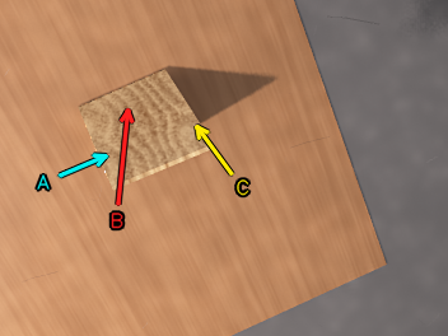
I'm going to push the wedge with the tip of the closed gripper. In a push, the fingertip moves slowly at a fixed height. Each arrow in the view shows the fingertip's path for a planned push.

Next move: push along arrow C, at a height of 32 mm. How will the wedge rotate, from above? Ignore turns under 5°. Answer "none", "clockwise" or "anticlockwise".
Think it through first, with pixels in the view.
The push goes from [231, 173] to [197, 127].
In the view, it goes mostly up.
The center of mass is at [141, 133]. Projected to the push's height, it's at [146, 137].
The push's line passes right of the center of mass.
Pushing up, right of the center of mass, turns it counterclockwise.
Answer: anticlockwise
